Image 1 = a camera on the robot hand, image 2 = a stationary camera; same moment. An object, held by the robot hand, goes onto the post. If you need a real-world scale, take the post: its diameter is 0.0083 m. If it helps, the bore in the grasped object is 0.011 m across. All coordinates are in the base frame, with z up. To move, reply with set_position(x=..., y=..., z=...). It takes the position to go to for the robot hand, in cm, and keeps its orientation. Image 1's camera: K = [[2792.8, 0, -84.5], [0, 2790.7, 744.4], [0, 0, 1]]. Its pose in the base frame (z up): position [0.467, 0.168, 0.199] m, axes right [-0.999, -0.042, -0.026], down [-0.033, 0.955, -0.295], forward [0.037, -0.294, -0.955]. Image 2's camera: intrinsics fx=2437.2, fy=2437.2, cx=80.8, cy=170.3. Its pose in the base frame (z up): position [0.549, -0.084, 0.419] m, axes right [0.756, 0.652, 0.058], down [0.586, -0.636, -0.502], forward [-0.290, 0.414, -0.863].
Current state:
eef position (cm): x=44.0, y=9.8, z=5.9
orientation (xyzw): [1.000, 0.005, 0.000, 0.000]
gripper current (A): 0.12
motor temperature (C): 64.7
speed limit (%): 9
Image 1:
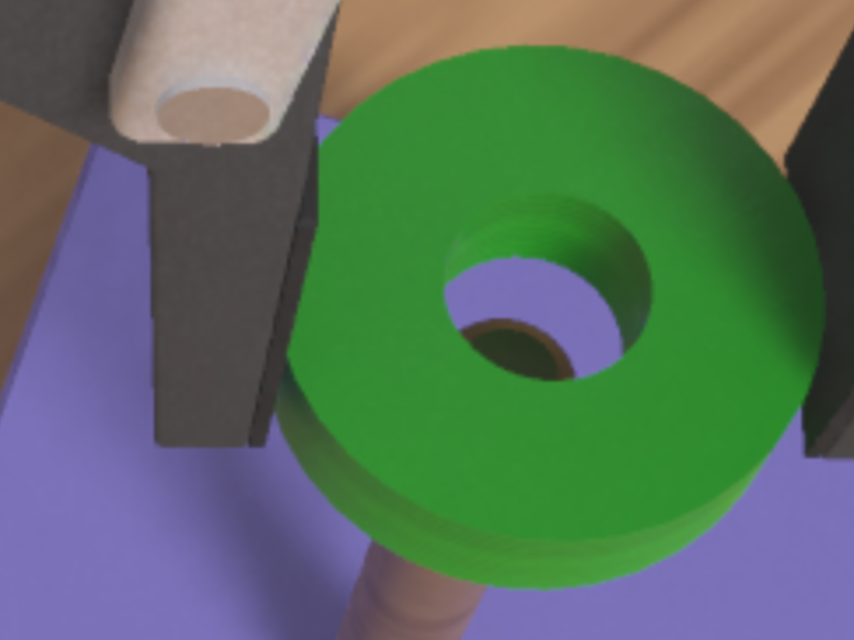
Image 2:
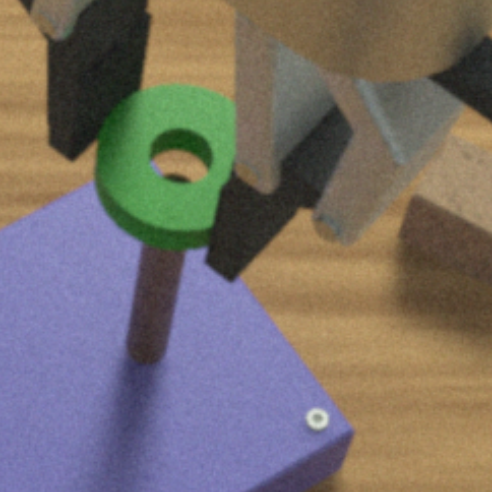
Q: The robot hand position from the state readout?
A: x=44.0, y=9.8, z=5.9
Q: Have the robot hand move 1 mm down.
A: set_position(x=44.0, y=9.8, z=5.8)
